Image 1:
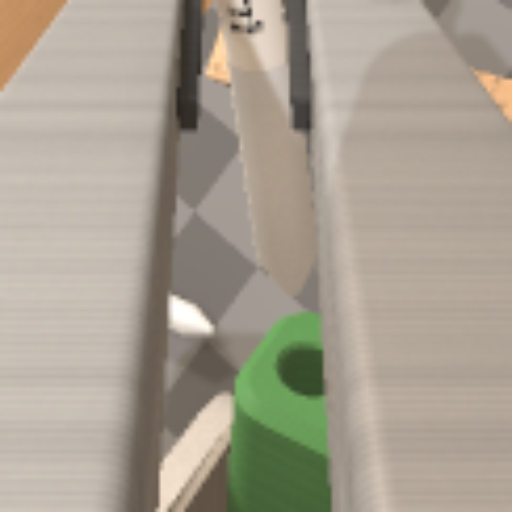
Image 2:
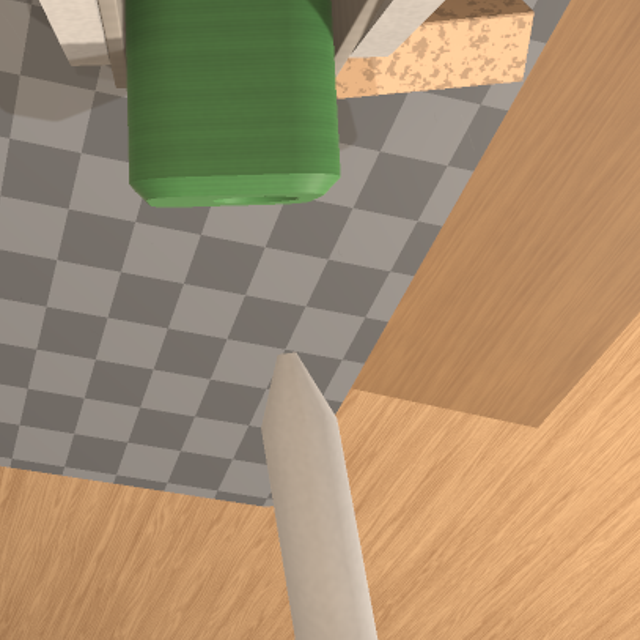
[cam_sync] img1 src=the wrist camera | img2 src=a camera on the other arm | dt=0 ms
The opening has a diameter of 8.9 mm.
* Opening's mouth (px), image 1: [310, 368]
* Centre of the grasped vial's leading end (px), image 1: [292, 290]
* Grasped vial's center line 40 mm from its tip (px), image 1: [261, 61]
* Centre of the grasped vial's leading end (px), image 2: [286, 353]
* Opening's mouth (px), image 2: [255, 199]
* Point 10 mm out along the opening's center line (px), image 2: [259, 285]
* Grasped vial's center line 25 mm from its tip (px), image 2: [329, 599]
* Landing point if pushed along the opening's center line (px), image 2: [279, 196]
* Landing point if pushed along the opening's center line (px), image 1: [283, 379]

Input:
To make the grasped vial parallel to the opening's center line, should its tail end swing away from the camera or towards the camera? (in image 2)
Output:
Away

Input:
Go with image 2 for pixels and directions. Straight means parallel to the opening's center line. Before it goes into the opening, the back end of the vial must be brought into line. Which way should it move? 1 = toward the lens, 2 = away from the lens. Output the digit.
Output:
2

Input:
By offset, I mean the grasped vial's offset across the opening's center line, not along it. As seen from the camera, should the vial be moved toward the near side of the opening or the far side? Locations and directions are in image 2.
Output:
far

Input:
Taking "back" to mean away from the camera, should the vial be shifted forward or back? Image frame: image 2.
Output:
back

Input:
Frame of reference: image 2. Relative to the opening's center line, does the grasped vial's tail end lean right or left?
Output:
Right

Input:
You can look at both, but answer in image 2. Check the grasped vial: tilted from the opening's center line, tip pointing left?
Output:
Yes
